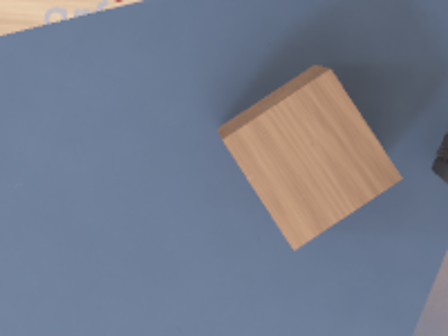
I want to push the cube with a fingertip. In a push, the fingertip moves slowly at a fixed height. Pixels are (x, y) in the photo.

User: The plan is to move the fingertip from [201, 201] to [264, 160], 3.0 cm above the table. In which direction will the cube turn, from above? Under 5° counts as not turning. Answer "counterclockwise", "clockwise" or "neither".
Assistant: clockwise
